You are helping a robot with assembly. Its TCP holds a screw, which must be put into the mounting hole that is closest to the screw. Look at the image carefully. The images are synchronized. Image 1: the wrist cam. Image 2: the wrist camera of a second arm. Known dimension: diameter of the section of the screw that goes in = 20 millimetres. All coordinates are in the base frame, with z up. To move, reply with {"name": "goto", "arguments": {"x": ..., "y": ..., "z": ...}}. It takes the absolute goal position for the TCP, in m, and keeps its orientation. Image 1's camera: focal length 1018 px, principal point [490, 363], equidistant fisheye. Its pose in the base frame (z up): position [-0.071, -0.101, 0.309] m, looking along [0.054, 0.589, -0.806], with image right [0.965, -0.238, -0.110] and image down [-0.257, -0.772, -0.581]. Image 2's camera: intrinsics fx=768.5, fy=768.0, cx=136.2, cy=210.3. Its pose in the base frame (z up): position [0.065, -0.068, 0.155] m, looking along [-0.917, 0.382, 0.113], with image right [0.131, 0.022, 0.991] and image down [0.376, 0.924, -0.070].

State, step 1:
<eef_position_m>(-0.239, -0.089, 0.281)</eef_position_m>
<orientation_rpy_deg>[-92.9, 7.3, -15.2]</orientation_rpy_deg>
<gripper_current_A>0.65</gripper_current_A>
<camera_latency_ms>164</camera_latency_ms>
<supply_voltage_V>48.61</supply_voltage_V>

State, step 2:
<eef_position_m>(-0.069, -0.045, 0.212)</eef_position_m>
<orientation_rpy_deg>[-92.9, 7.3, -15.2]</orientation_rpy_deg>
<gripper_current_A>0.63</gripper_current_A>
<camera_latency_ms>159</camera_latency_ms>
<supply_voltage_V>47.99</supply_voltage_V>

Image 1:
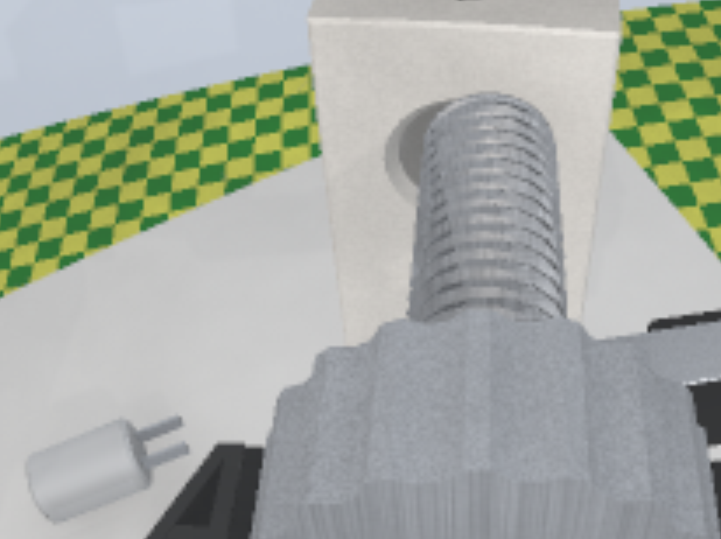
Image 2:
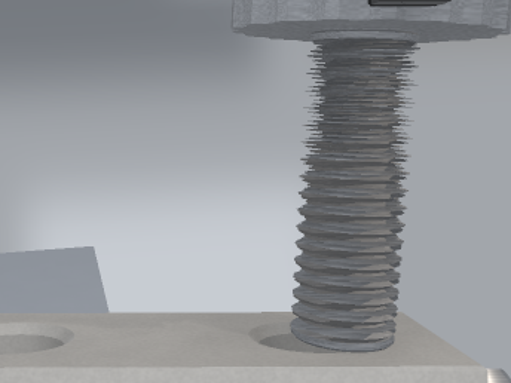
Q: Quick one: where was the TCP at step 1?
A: (-0.239, -0.089, 0.281)
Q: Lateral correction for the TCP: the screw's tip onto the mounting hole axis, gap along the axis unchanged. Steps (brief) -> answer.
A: Now at (-0.069, -0.045, 0.212)
Move by (-0.004, 0.001, -0.004)
x: -0.069 - 0.004 = -0.073
y: -0.045 + 0.001 = -0.044
z: 0.212 - 0.004 = 0.208
Answer: {"name": "goto", "arguments": {"x": -0.073, "y": -0.044, "z": 0.208}}
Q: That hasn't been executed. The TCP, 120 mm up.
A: {"name": "goto", "arguments": {"x": -0.069, "y": -0.045, "z": 0.332}}
